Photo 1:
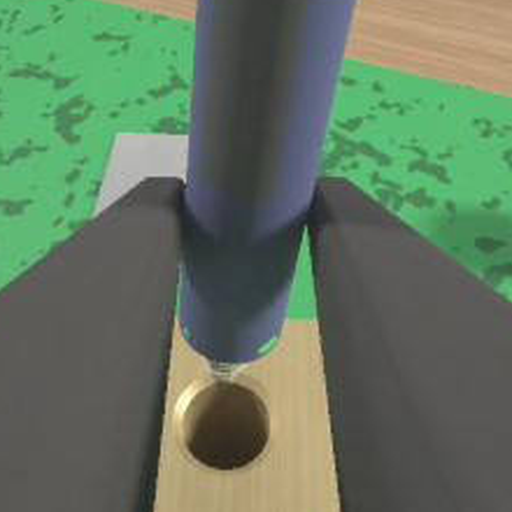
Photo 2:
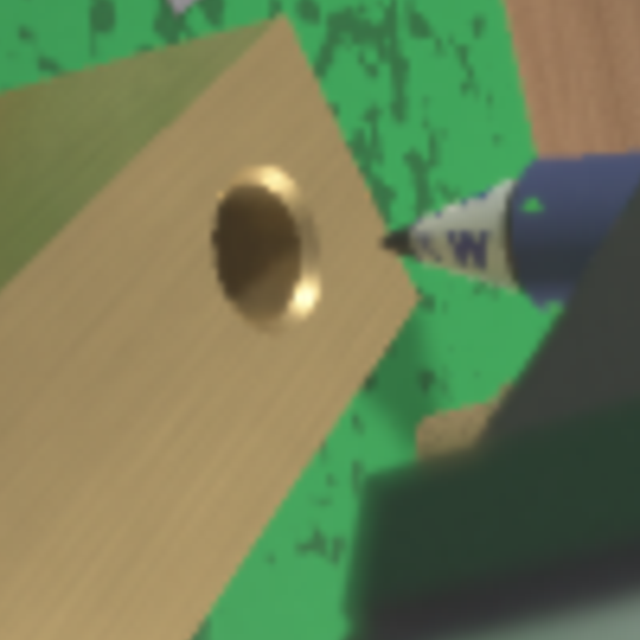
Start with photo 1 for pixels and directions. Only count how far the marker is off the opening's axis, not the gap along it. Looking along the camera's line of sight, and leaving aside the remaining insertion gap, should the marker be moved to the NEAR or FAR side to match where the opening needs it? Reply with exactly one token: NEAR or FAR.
FAR
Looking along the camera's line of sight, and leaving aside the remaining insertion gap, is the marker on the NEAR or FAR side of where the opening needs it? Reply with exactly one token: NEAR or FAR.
NEAR
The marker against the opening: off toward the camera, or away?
toward the camera
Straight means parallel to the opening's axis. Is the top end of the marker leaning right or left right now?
Right
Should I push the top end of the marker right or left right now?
Left
